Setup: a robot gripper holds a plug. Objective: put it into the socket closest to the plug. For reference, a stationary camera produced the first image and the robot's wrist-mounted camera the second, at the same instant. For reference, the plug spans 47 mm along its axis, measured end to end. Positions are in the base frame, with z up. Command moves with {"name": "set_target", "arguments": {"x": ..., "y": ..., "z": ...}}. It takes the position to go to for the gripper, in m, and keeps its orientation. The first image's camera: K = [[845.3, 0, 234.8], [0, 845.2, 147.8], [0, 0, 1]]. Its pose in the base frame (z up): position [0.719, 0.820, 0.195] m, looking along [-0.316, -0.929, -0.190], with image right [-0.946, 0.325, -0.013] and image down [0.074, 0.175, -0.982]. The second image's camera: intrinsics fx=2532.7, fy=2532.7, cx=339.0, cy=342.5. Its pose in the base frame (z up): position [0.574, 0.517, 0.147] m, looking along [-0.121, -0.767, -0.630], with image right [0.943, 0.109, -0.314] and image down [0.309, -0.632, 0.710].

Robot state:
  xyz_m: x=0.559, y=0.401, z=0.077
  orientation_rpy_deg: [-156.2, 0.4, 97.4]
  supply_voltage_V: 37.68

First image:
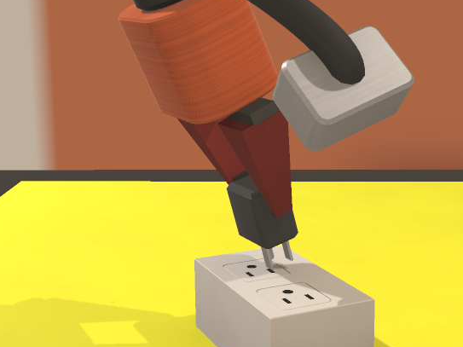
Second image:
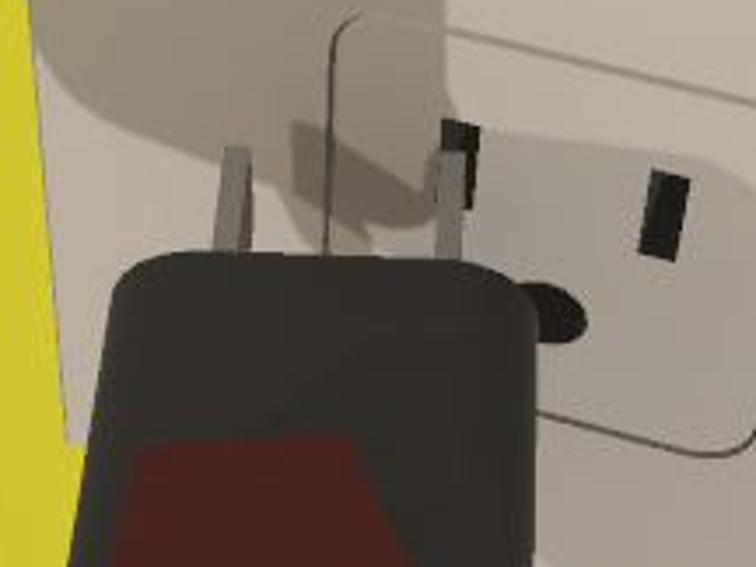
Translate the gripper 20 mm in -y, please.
{"name": "set_target", "arguments": {"x": 0.559, "y": 0.381, "z": 0.077}}
